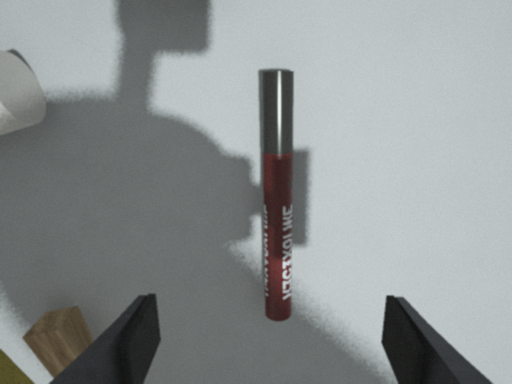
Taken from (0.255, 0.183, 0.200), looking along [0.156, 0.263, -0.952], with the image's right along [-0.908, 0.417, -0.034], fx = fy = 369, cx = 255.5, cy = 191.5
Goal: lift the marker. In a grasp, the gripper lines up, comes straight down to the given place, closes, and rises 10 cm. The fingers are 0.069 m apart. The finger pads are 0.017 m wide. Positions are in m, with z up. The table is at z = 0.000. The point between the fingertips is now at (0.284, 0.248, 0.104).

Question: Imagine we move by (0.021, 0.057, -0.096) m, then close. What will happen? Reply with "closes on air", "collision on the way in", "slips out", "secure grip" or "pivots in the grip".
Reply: secure grip

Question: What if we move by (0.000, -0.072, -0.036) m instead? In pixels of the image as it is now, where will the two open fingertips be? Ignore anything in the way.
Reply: (89, 94) and (284, 92)

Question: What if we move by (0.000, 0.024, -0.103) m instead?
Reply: (227, 239) and (344, 239)

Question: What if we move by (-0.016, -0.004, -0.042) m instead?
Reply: (216, 232) and (387, 232)

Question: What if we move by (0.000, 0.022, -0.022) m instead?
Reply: (203, 325) and (384, 327)
